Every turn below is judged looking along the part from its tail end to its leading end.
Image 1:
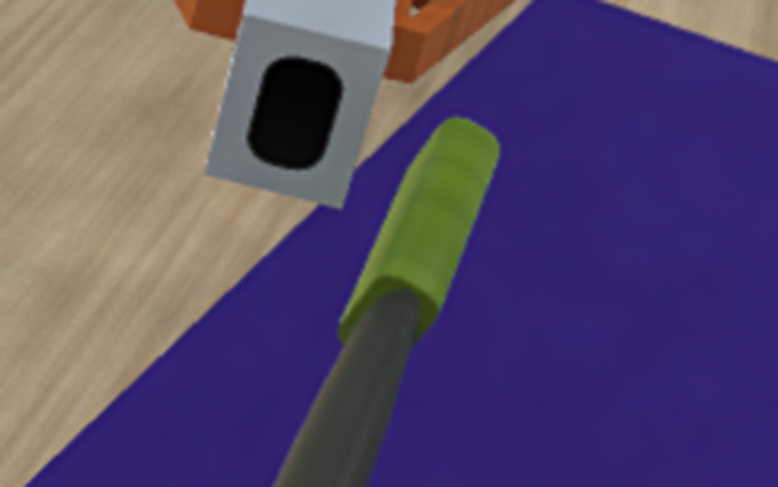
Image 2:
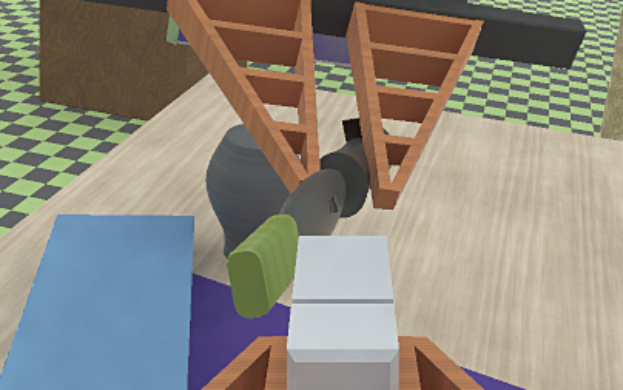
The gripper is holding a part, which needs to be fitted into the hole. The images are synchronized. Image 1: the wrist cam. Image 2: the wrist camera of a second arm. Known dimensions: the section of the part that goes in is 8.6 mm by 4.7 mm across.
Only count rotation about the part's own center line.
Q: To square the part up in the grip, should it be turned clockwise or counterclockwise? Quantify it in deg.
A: 21 deg counterclockwise
